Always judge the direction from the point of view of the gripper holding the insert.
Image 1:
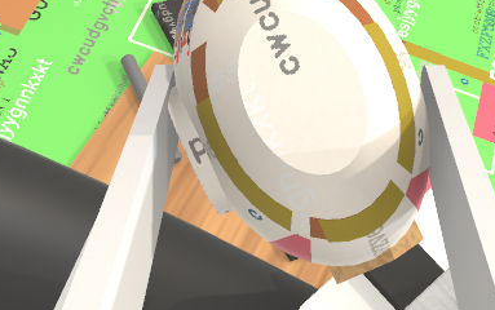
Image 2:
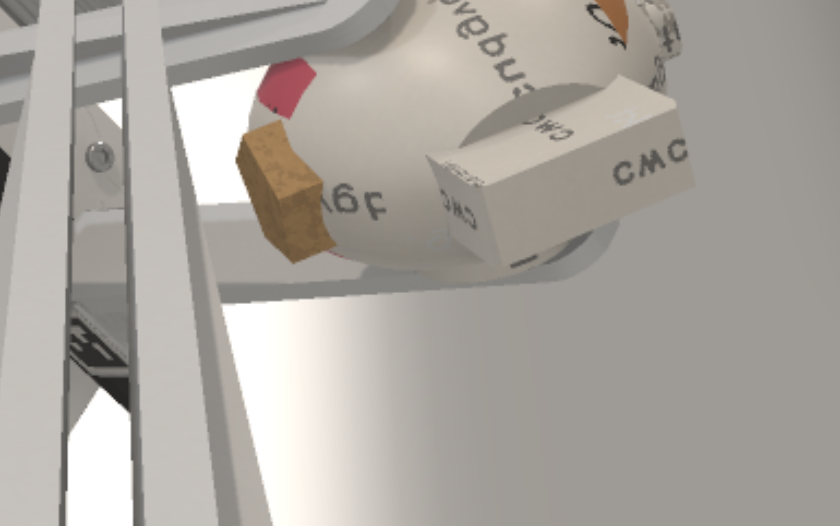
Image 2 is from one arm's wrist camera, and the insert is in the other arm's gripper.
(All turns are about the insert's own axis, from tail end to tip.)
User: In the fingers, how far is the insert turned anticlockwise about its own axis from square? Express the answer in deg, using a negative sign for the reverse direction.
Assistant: 25
